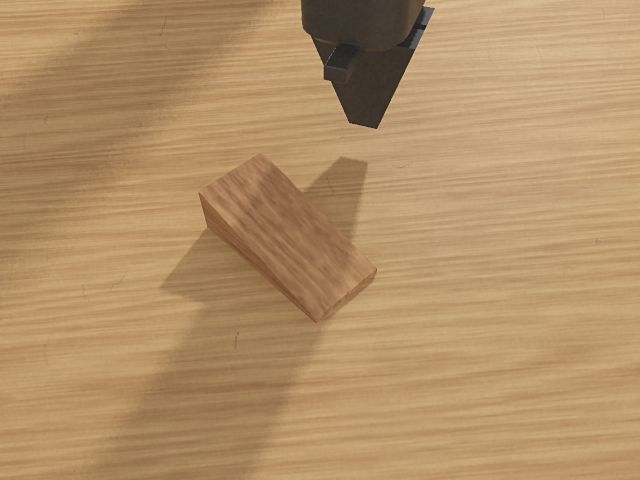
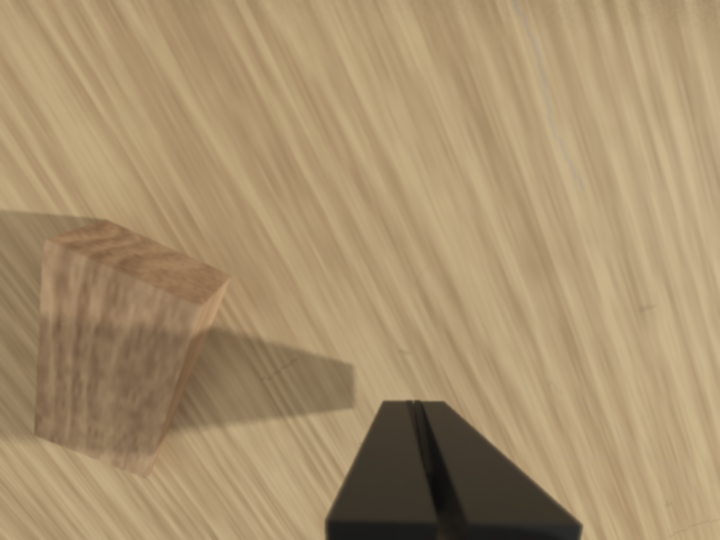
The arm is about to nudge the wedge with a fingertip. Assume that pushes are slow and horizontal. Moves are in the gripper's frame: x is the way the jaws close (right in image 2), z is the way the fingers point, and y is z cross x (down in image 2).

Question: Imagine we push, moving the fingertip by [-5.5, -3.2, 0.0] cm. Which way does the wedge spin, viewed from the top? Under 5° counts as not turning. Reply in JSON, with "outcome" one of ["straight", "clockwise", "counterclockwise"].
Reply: {"outcome": "counterclockwise"}
